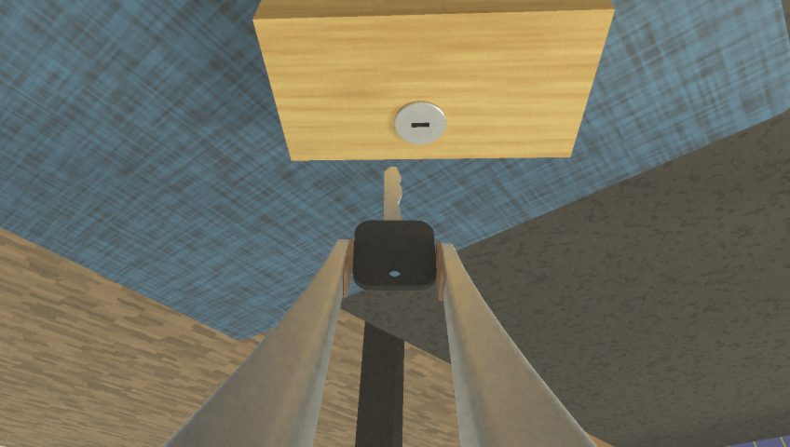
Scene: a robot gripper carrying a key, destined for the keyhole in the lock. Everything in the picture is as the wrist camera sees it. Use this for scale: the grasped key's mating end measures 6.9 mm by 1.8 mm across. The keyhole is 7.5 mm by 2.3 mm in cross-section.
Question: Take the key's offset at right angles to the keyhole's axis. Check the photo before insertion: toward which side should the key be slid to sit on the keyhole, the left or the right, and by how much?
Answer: The right, 10.3 mm
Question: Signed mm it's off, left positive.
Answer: 10.3 mm
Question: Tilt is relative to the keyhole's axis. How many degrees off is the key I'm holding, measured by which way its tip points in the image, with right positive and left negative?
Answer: -2°
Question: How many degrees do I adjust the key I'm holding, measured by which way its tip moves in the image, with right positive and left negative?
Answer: 2°
